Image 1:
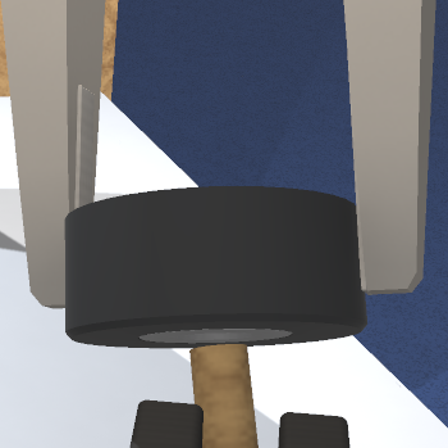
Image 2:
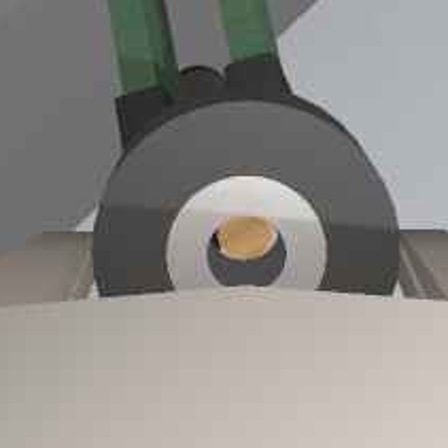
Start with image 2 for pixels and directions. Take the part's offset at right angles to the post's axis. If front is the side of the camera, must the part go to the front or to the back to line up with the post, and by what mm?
To the back, 2 mm.

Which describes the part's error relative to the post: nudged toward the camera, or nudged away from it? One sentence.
It's nudged toward the camera.

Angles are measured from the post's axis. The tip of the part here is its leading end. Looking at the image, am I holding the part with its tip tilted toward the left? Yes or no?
No

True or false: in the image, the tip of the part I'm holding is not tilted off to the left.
True

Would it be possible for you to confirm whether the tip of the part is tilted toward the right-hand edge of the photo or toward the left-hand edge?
It is tilted toward the right-hand edge.

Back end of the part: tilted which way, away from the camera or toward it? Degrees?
Toward the camera, 2°

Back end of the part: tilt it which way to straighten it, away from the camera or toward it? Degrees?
Away from the camera, 2°

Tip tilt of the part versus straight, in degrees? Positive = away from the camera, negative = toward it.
+2°
